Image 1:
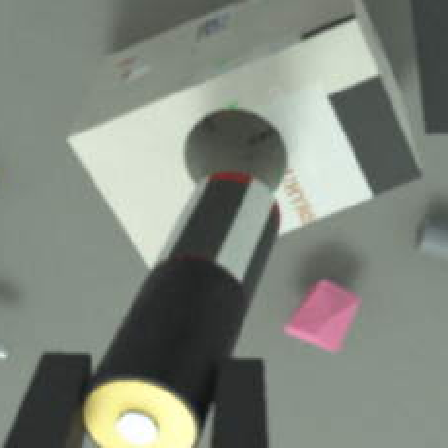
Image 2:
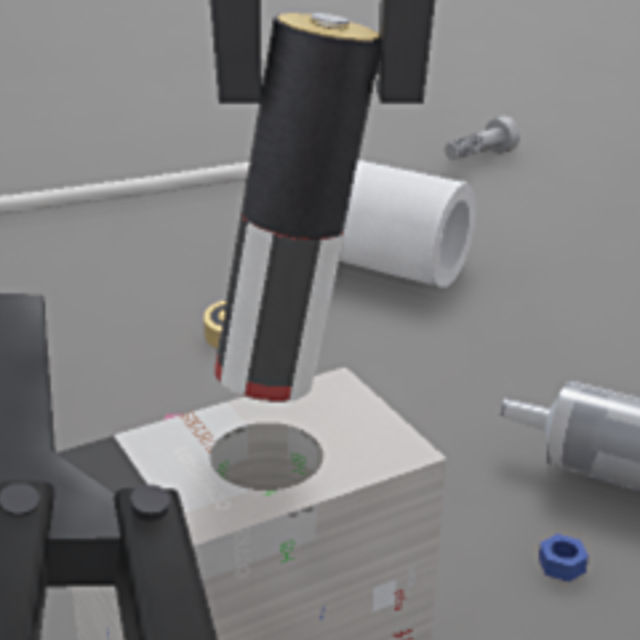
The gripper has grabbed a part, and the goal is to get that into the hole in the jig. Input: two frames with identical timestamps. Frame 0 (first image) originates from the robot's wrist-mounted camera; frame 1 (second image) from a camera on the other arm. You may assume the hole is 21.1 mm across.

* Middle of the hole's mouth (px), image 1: (236, 157)
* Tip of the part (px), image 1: (236, 212)
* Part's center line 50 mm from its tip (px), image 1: (166, 363)
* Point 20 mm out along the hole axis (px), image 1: (231, 197)
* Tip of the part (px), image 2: (263, 379)
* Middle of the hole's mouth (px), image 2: (266, 455)
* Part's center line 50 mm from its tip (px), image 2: (312, 115)
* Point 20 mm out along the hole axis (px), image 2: (265, 362)
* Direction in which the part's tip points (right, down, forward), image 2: [-0.17, 0.91, 0.39]
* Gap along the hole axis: 12.3 mm
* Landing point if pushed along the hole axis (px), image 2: (263, 434)
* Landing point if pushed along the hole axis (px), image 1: (238, 187)
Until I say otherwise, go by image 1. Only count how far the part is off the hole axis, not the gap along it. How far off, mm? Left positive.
-1.1 mm
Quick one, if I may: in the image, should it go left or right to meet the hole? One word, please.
left
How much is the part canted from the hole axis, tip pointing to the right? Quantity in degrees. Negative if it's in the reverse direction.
10
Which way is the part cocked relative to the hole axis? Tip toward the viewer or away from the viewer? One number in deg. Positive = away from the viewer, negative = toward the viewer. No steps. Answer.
-6
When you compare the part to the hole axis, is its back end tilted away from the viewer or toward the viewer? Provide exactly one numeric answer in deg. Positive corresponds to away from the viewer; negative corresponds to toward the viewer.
6
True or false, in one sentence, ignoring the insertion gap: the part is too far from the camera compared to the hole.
True, it is too far from the camera.
